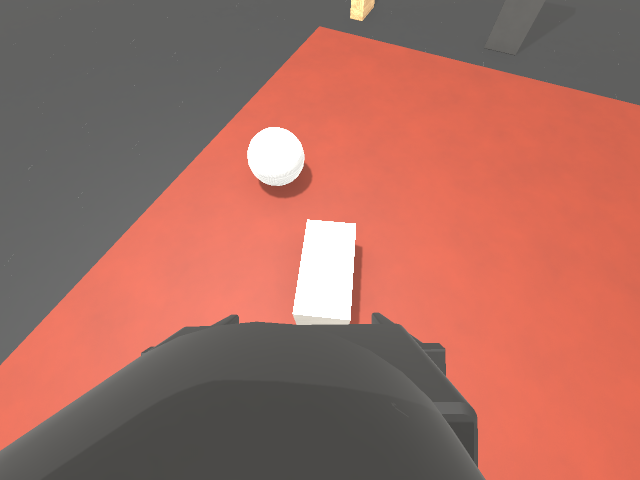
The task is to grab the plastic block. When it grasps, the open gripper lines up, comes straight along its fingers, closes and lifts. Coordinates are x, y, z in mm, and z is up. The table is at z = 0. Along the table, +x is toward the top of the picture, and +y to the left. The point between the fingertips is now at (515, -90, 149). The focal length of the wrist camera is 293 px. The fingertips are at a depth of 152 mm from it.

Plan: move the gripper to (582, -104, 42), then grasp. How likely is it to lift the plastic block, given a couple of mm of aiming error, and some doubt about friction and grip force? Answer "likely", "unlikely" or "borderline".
likely

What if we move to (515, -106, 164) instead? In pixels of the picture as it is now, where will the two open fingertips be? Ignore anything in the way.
(263, 315) and (408, 313)

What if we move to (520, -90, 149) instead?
(238, 312) and (368, 310)

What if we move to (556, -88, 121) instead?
(254, 270) and (357, 268)

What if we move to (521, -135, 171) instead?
(324, 297) and (474, 295)
